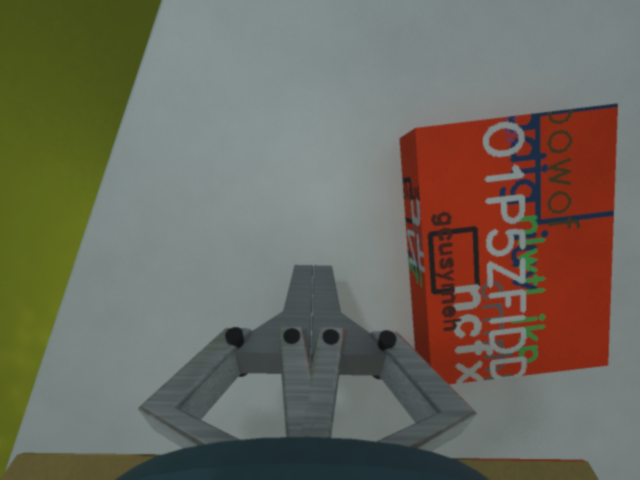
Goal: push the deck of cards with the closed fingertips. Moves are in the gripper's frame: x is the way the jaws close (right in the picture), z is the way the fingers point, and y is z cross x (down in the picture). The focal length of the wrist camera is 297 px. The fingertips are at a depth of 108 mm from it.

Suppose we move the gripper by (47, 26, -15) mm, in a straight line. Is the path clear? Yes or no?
No

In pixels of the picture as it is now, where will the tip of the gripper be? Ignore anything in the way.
(436, 356)
